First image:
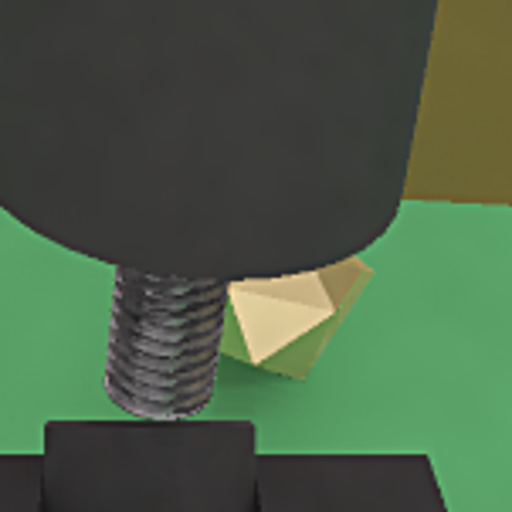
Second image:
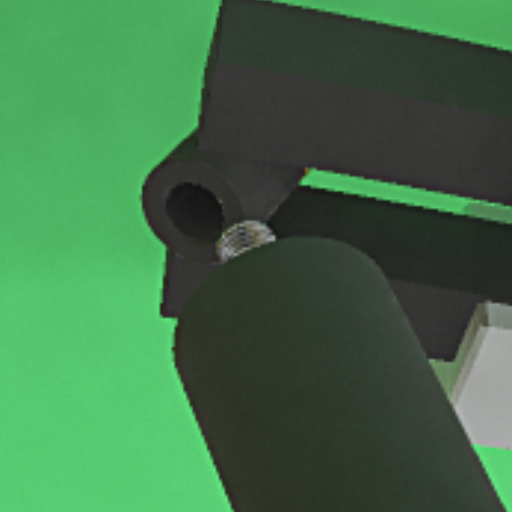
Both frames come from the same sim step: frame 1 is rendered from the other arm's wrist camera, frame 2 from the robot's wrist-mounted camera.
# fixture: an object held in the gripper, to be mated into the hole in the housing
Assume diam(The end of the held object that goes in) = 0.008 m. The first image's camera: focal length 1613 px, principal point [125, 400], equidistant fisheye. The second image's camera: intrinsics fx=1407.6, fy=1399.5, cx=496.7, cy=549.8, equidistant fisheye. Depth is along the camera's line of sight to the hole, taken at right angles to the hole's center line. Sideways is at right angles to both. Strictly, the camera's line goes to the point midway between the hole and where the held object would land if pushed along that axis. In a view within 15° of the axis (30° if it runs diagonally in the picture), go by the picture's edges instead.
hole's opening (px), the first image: [149, 421]
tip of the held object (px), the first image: [157, 388]
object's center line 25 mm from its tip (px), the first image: [199, 74]
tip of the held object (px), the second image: [244, 244]
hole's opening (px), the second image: [193, 213]
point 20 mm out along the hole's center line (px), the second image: [120, 291]
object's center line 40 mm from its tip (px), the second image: [336, 445]
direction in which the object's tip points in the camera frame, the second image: [-0.38, -0.71, 0.60]
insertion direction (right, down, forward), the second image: [0.29, -0.65, 0.70]
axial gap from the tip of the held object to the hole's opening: 2 mm
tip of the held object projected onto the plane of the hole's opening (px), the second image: [252, 236]
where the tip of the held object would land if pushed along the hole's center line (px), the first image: [158, 422]

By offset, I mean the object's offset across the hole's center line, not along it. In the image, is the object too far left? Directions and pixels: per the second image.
No

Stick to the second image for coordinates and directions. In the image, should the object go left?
Yes

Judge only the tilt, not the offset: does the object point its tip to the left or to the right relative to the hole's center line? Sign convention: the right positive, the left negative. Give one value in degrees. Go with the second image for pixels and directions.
-33

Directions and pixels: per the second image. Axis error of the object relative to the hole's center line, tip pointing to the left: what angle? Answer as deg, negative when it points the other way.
33
